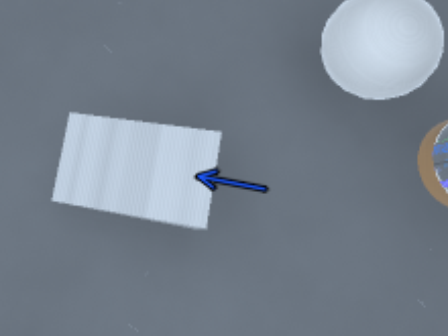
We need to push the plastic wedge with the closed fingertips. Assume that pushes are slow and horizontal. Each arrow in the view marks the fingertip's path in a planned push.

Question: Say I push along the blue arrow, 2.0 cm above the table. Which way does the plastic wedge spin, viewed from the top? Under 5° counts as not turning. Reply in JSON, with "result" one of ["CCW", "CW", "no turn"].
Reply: {"result": "no turn"}
